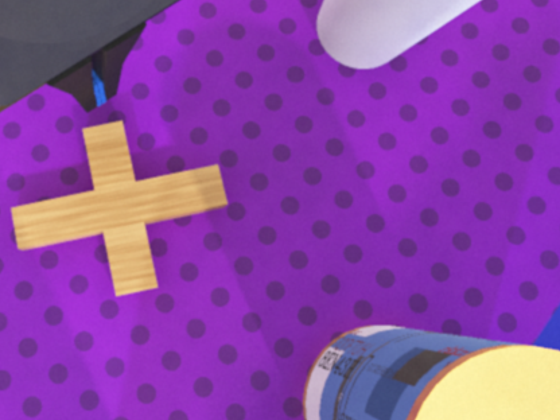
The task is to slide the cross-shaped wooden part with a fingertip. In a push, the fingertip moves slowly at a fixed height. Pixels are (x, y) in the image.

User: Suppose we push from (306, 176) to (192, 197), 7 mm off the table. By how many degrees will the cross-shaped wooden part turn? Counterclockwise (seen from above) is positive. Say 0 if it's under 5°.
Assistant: 0
